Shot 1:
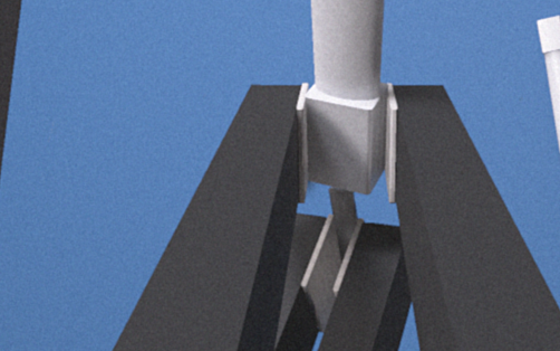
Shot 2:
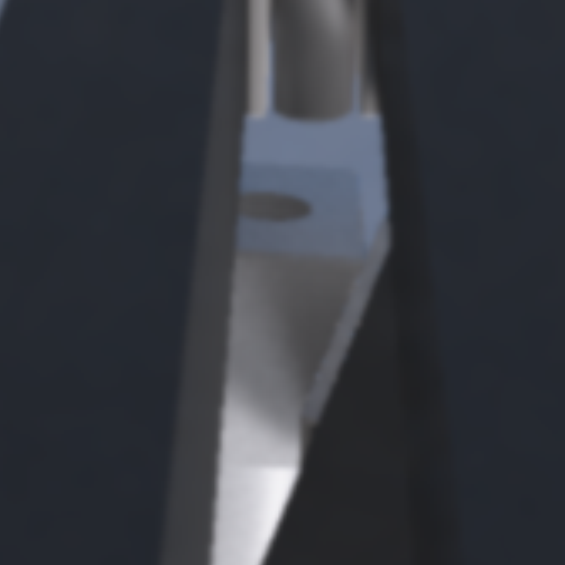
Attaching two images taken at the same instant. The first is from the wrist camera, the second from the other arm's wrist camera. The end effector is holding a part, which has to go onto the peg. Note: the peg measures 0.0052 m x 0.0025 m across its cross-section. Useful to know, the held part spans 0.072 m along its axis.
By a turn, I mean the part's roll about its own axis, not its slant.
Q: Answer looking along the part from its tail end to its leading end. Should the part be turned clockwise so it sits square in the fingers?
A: No
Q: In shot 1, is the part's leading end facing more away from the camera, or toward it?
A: Away
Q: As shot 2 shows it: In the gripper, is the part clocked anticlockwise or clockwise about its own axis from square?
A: Anticlockwise
